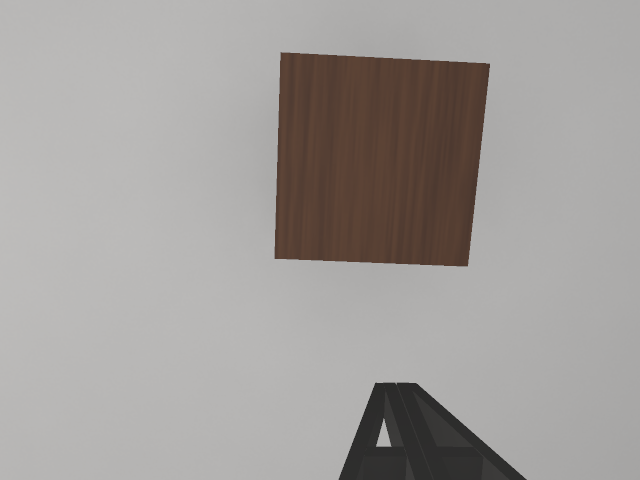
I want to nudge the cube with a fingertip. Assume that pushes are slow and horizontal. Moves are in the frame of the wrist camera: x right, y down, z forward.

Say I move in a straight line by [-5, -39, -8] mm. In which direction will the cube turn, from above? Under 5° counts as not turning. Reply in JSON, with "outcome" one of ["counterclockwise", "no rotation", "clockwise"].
{"outcome": "no rotation"}
